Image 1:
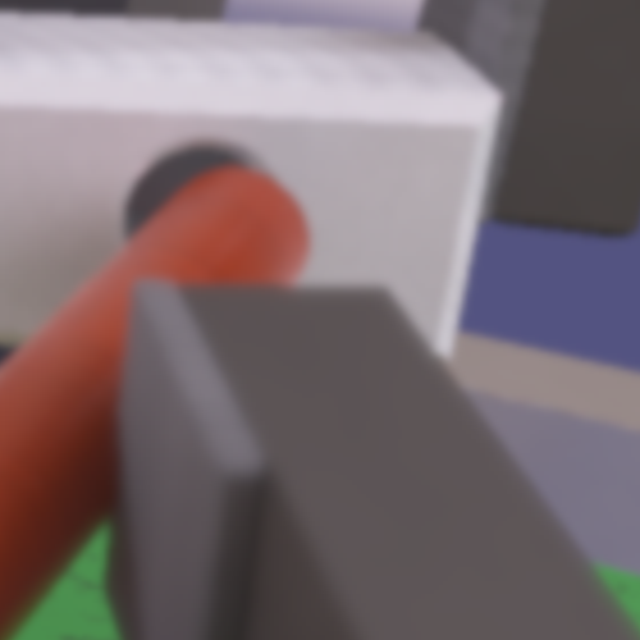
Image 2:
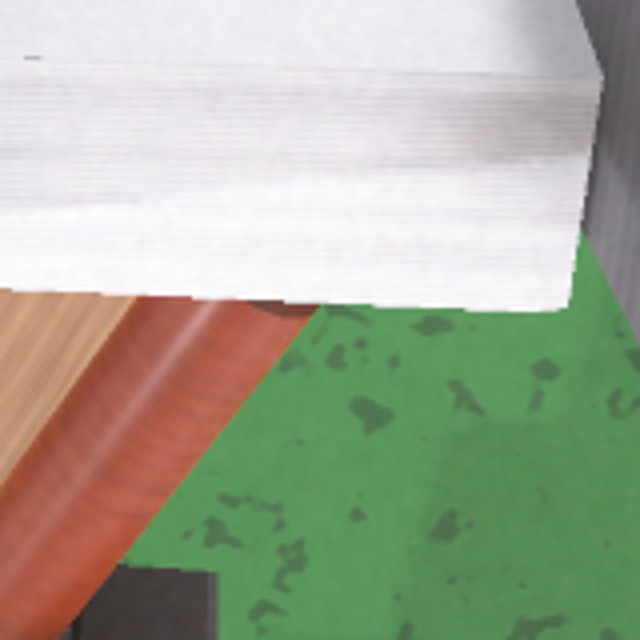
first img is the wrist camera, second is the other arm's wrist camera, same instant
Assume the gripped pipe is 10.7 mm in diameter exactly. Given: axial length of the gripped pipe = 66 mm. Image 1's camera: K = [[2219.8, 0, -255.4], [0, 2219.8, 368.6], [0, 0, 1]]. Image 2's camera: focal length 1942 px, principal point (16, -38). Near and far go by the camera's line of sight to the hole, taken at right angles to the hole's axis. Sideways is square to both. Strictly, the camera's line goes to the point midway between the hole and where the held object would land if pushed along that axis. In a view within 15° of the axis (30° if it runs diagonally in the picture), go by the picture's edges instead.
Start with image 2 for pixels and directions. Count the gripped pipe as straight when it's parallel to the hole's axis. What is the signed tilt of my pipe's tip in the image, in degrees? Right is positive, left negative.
28°
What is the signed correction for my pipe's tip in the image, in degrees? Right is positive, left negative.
-28°
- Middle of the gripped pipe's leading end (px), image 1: (238, 237)
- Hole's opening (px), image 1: (197, 220)
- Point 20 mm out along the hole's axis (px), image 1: (256, 324)
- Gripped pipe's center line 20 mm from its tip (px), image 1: (154, 330)
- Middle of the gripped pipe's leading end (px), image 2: (256, 261)
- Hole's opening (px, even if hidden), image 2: (223, 225)
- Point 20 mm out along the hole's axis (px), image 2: (211, 446)
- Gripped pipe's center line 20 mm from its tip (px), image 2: (118, 444)
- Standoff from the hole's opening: 0.30 cm
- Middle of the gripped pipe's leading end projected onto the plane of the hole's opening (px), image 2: (258, 225)
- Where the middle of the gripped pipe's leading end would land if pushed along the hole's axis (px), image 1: (229, 222)
